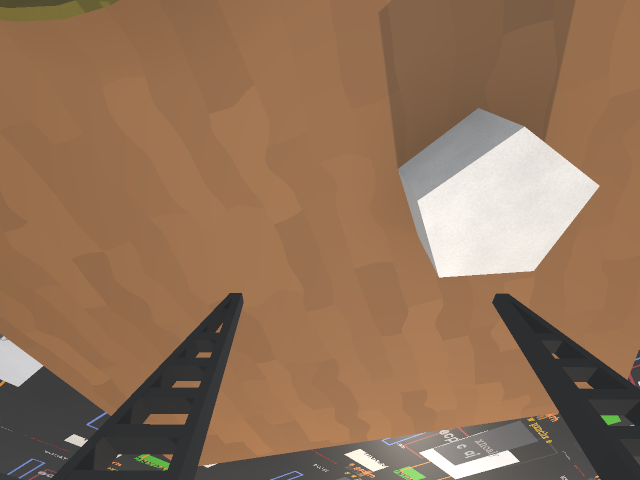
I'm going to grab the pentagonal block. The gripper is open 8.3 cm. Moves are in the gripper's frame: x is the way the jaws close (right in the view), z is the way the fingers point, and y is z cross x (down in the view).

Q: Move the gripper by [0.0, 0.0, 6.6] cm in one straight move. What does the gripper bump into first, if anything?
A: The pentagonal block

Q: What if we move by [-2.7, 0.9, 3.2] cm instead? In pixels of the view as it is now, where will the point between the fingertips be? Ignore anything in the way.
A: [295, 260]

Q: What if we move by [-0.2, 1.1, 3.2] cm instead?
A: [351, 266]

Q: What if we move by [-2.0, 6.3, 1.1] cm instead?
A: [312, 378]

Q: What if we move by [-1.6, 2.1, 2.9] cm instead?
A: [319, 285]

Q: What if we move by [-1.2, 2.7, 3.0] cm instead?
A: [327, 295]

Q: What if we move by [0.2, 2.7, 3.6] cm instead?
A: [358, 286]

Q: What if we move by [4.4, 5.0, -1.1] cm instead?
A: [473, 413]

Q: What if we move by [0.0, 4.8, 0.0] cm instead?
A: [358, 381]
